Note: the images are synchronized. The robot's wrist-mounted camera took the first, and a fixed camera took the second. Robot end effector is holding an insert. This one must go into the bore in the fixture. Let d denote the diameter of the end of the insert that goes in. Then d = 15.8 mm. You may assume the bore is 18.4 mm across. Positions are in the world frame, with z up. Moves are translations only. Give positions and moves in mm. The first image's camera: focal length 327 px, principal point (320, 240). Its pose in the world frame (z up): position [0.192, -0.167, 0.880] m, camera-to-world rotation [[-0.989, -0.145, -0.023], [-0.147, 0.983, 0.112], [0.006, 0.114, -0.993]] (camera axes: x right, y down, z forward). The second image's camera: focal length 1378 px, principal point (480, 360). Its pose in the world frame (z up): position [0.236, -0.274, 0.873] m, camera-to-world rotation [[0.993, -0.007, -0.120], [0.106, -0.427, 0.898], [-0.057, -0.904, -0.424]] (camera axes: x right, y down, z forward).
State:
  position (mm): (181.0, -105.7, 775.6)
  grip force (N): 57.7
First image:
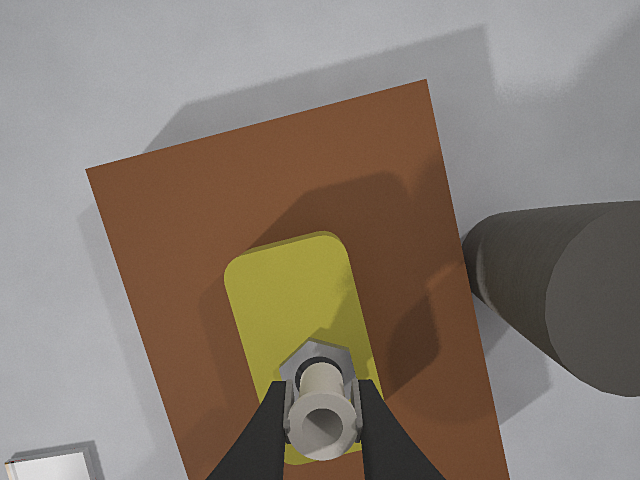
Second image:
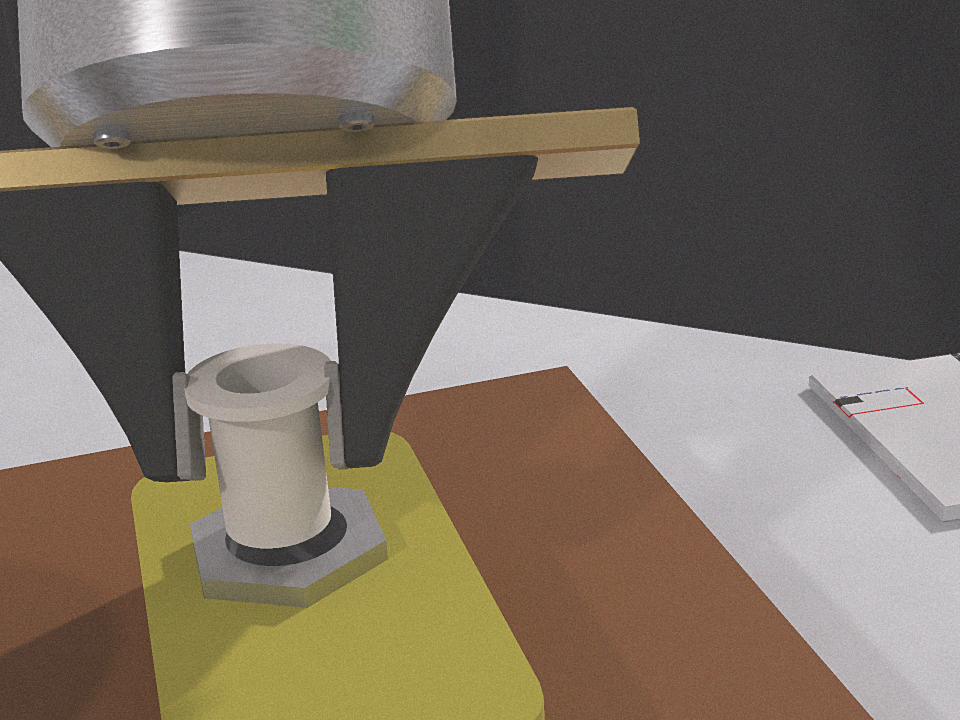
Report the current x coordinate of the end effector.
181.0 mm

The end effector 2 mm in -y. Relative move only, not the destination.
(0.0, -2.0, 0.0)
